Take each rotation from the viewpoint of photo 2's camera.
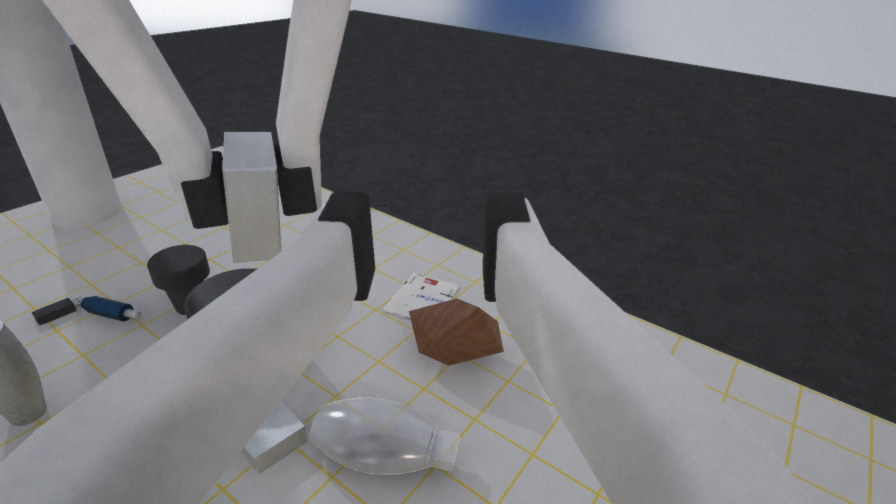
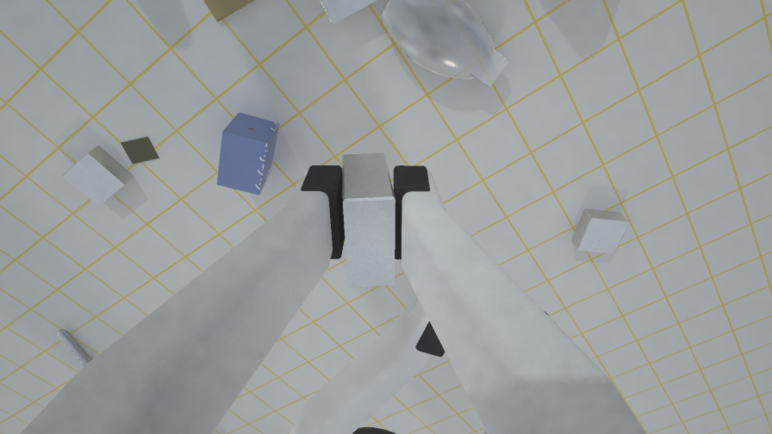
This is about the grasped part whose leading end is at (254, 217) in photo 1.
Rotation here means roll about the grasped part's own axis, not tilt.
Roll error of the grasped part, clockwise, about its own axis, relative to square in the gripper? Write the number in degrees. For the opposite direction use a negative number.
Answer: -6
